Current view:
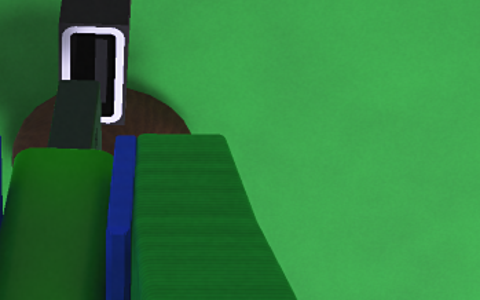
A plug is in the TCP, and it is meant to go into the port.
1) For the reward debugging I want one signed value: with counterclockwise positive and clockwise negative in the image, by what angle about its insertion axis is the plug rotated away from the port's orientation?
2°
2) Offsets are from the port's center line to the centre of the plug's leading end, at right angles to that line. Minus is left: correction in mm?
1 mm
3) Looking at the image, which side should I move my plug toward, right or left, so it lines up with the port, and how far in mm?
Right, 1 mm
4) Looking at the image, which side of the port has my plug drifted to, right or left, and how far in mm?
Left, 1 mm
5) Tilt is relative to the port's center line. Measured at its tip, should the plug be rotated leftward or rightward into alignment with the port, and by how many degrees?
Leftward, 2°
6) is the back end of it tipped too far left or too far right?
left
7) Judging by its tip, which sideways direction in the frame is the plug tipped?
Right
